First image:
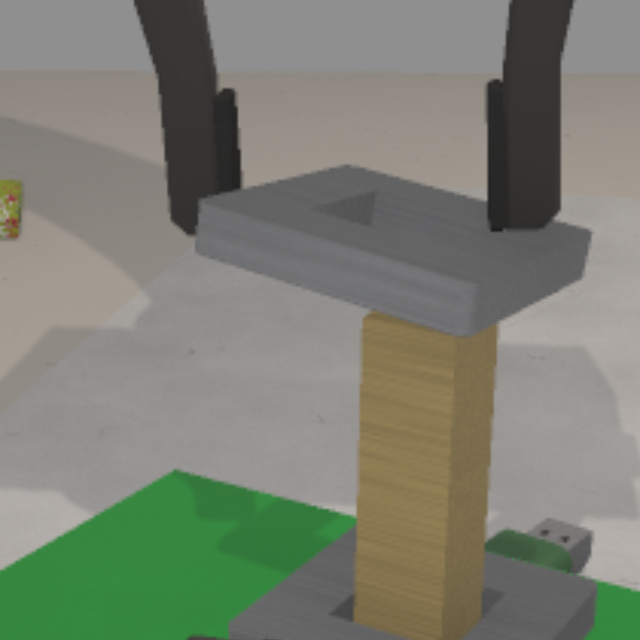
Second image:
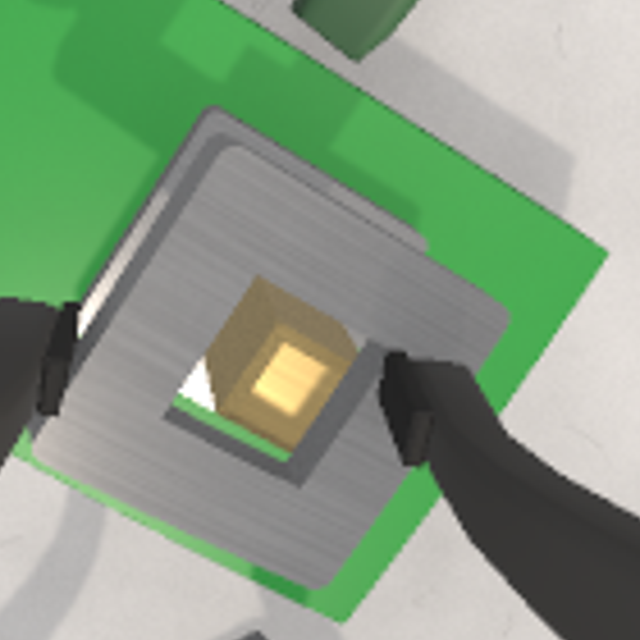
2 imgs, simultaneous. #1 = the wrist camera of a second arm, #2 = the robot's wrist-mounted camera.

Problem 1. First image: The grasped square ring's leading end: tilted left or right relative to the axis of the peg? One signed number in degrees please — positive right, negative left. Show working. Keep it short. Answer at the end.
Leading end at [395, 265]
10 mm back along its center line: [410, 180]
If it were straight, that would be at [399, 179]
The difference has a component of 11.3 px right
At about 8.97 px/mm, that's 11.3 / 8.97 = 1.3 mm
Its rear end leans asin(1.3 / 10) = 7° that way, so its leading end points left
Answer: -7
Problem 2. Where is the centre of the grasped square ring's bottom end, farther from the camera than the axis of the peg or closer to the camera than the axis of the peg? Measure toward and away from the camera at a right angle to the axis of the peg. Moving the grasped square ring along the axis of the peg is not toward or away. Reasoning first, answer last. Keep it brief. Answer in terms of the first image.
The first image: leading end at [395, 265], peg at [432, 303]
The second image: leading end at [264, 362], peg at [296, 399]
Let g be the gap along the axis, d the offset away from the first image's camera, and s the offset to the right in the first image
s ≈ -4.2 mm
In the first image it looks 4.1 mm out along the axis: 0.96 g + 0.29 d = 4.1
In the second image it looks -4.4 mm out along the axis: 0.41 g - 0.81 d + 0.42 s = -4.4
Solving: g = 2.9 mm, d = 4.7 mm
Answer: farther
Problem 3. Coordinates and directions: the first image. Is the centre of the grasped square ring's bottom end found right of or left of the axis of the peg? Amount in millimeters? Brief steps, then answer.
Leading end at [395, 265], peg at [432, 303]
Gap along the axis ≈ 2.8 mm
Pushed straight on, it lands at [395, 289]
Its miss has a component of 37.5 px left
Scale that way ≈ 8.86 px/mm
Offset = 37.5 / 8.86 = 4.2 mm
Answer: 4.2 mm left
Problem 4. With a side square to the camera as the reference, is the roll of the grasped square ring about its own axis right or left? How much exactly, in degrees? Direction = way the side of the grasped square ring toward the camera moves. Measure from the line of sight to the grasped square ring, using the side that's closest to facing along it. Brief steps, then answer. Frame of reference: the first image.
Across its leading end, its midline runs from [271, 228] to [531, 306]
Square to the camera, that would run from [249, 241] to [543, 290]
So it's rolled about 25° left
Answer: 25° left
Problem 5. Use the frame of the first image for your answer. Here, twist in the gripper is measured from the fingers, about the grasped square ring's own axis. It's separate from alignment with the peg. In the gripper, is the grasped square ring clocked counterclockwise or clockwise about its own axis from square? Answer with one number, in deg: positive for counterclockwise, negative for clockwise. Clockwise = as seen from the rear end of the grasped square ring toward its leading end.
-24
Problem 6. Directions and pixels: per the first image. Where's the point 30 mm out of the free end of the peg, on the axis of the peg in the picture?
[444, 27]
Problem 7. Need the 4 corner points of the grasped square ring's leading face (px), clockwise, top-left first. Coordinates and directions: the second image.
[214, 125], [492, 295], [305, 565], [20, 427]
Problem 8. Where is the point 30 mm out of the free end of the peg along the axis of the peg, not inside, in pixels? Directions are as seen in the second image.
[352, 542]
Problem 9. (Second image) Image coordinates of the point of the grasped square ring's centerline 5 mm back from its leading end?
[277, 382]
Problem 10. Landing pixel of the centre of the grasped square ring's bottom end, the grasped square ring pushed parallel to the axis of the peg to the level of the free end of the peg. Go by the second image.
[260, 352]
